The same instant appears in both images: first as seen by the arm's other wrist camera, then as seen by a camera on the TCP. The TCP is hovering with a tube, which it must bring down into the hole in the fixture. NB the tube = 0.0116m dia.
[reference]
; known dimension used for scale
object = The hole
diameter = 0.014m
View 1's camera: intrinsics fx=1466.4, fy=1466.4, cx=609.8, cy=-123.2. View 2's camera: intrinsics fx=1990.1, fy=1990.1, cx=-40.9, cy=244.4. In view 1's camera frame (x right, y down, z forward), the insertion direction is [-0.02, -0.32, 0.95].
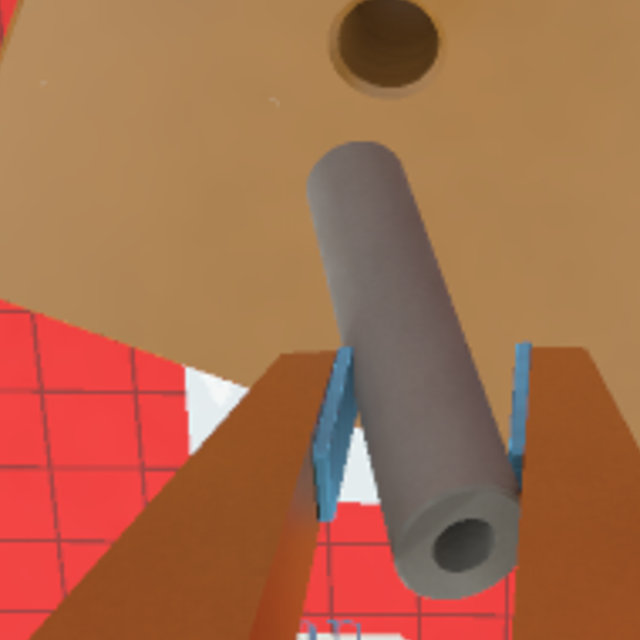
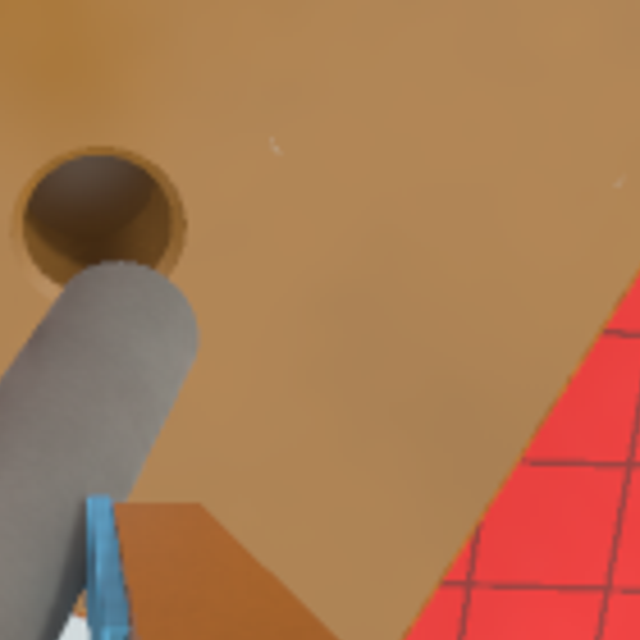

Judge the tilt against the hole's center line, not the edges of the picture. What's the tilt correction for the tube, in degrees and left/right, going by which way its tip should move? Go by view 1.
16° right

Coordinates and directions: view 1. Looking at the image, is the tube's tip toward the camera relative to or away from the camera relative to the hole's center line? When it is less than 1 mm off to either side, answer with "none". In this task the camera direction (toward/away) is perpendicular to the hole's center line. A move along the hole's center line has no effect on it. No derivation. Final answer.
away
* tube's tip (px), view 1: (356, 184)
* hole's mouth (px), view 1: (387, 46)
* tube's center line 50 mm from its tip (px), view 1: (442, 473)
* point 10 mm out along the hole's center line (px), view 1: (377, 78)
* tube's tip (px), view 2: (124, 332)
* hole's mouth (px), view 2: (98, 230)
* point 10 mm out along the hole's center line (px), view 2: (105, 270)
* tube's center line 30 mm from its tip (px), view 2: (23, 504)
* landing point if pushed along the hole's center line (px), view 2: (98, 196)
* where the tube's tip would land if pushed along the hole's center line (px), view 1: (389, 67)
